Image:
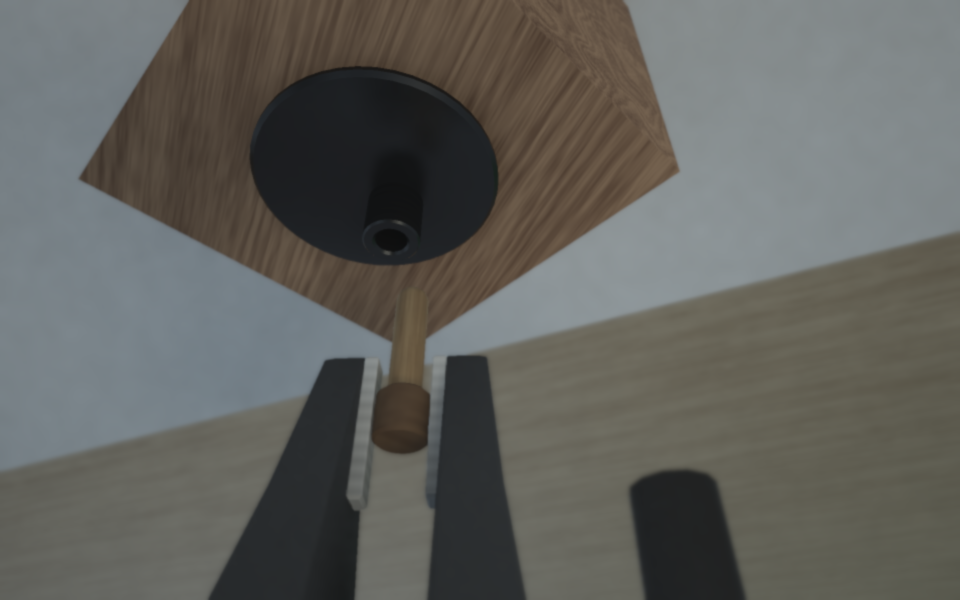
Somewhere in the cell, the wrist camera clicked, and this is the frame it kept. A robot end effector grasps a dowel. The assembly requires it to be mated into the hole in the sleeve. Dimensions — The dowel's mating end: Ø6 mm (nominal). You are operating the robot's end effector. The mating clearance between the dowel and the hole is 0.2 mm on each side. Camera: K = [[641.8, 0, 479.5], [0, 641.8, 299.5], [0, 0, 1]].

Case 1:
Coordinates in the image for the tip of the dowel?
(413, 290)
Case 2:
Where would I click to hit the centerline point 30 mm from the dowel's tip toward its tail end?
(401, 432)
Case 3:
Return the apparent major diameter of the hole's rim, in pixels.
33 px
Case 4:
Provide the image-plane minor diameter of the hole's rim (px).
23 px
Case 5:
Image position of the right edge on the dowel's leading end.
(420, 291)
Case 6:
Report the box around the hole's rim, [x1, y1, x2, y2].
[374, 230, 407, 253]
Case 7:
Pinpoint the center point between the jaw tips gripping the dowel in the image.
(407, 362)
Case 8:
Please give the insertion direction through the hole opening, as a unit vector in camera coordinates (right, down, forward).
[0.00, -0.77, 0.64]
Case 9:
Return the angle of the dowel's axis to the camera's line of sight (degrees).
49°
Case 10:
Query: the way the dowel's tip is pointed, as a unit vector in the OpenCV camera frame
[0.00, -0.77, 0.64]
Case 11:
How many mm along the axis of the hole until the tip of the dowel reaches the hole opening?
10.8 mm
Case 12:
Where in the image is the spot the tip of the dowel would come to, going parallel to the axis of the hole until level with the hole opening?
(417, 249)
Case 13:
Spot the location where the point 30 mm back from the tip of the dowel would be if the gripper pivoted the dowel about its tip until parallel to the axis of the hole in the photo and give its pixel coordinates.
(401, 432)
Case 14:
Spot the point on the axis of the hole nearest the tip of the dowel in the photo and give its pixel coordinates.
(385, 283)
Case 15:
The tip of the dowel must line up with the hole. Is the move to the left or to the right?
Left
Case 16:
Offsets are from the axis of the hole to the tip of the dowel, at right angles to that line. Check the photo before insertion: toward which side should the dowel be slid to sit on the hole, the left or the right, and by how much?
The left, 5.3 mm
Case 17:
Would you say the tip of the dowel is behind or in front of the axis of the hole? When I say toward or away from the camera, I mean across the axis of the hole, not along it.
Behind
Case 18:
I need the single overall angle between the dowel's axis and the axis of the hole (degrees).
0°
